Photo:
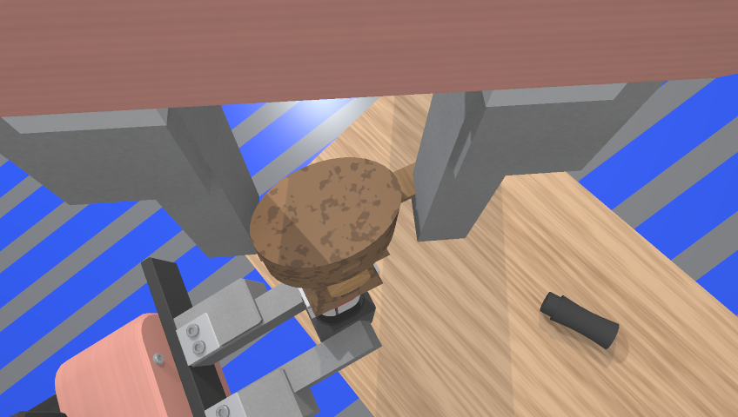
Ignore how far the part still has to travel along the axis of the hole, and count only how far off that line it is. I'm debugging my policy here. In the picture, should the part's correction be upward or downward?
Downward
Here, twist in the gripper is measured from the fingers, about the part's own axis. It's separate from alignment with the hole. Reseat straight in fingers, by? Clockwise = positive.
+22°
